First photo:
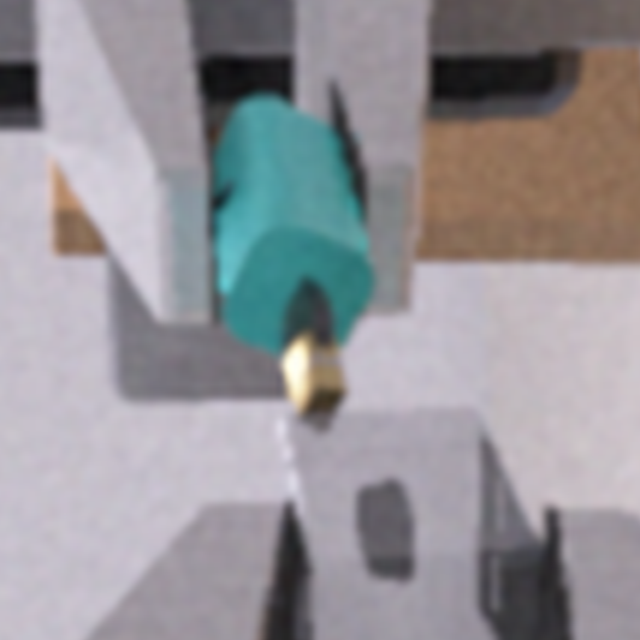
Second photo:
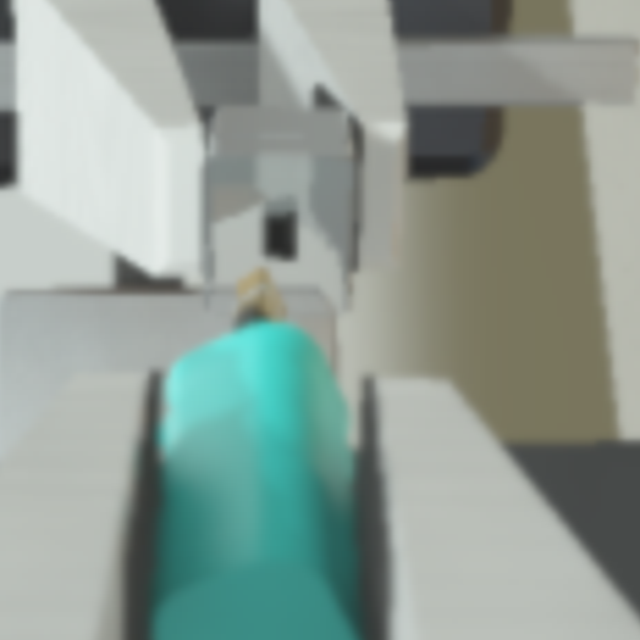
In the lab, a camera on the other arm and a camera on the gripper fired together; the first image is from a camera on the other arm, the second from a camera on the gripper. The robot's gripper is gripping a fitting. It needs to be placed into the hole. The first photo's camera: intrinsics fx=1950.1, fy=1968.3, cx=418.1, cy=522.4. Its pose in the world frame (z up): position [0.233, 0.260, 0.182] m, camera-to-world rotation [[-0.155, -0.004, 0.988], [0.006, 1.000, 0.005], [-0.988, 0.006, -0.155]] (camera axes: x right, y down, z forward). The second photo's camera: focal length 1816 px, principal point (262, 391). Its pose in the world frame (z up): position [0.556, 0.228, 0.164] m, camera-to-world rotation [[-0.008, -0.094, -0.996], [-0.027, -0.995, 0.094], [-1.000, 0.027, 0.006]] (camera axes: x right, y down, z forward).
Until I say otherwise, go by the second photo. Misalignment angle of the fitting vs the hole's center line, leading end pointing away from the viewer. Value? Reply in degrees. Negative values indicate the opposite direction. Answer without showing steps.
-8.1
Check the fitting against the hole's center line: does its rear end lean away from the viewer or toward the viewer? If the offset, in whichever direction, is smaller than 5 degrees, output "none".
Away
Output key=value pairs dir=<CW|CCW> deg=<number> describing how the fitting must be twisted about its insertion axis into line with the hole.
dir=CW deg=25.0
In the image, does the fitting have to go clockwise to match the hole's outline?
Yes.
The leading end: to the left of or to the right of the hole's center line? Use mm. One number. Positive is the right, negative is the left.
-2
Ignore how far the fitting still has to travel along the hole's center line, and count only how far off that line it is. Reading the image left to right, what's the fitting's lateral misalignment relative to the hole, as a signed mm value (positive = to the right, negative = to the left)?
-2 mm
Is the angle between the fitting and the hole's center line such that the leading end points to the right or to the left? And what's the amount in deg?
0.5 degrees left
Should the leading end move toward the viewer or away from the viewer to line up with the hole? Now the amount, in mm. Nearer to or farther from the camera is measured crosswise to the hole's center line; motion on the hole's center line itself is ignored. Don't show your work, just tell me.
1 mm away
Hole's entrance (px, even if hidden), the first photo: (379, 512)
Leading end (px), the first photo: (321, 408)
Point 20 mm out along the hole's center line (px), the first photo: (346, 407)
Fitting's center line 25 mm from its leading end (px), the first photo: (295, 273)
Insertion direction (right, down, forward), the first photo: [0.15, 0.44, -0.89]
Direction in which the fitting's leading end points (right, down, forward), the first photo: [0.14, 0.56, -0.82]
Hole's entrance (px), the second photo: (279, 237)
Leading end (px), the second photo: (260, 293)
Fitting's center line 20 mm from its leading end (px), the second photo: (259, 403)
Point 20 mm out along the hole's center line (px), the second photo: (279, 297)
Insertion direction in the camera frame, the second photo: [0.01, -0.35, 0.94]
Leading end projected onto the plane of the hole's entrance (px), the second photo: (262, 225)
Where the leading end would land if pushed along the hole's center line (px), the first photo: (355, 527)
